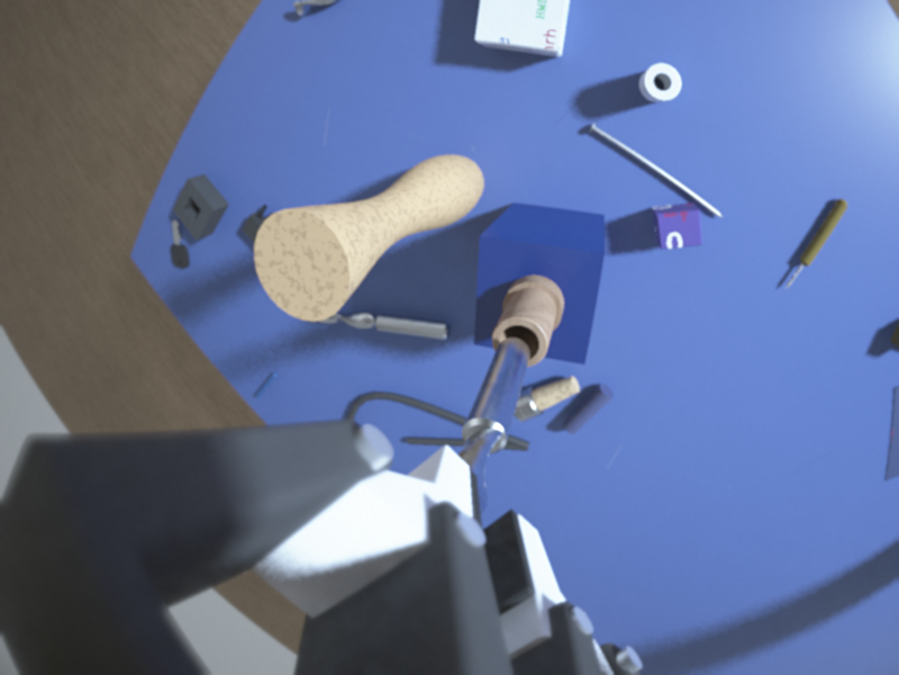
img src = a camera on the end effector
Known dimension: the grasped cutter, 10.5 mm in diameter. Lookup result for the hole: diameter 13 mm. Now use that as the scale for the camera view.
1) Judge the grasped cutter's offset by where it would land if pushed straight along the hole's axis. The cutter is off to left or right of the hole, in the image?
Left
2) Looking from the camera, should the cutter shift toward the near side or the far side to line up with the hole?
Near side
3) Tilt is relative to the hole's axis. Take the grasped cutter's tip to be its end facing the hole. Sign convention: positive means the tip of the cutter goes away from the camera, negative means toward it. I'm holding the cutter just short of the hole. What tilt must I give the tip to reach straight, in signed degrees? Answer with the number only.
-3
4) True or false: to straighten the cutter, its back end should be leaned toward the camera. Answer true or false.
false
